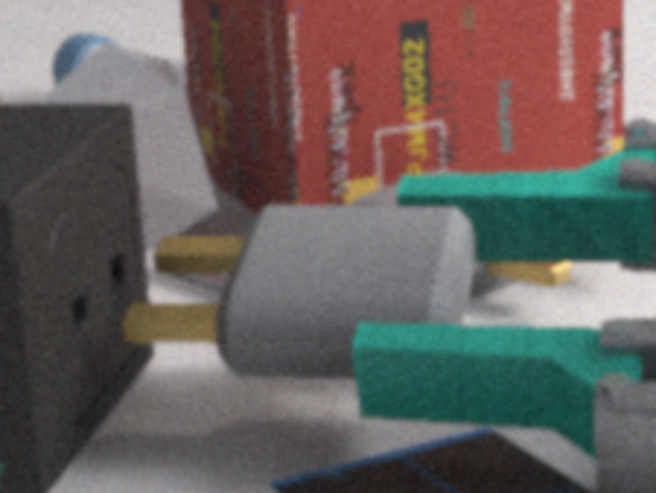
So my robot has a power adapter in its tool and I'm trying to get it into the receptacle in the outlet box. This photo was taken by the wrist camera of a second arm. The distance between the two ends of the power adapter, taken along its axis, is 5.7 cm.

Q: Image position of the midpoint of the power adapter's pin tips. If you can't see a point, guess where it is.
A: [142, 287]

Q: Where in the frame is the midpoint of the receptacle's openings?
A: [99, 291]

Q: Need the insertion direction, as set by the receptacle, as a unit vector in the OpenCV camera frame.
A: [-0.98, -0.02, 0.20]

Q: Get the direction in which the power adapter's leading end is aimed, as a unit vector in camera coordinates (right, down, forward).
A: [-0.98, -0.02, 0.20]

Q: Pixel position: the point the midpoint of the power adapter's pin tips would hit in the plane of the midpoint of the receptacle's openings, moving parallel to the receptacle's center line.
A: [104, 287]

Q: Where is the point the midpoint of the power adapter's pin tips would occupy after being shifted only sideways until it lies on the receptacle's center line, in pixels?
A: [138, 291]

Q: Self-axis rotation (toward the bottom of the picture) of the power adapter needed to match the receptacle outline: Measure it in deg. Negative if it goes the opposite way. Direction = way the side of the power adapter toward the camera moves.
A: -14

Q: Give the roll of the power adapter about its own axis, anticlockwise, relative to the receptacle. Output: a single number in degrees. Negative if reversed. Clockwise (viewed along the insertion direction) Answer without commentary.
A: 14

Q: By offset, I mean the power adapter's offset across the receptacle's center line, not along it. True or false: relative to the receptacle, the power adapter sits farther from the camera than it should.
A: True

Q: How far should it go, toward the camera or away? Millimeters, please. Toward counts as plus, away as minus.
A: +3 mm

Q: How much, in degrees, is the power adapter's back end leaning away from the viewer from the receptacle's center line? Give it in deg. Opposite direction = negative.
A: 0

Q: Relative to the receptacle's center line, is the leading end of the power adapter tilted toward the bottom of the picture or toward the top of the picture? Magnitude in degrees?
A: 0 degrees

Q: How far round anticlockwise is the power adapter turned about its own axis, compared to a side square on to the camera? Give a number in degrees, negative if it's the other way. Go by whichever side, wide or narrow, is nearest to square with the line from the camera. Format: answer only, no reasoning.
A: 33

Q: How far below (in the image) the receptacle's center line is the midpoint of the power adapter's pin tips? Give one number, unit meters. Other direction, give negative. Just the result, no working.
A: -0.001

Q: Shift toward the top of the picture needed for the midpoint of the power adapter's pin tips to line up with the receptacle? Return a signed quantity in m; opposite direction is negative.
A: -0.001
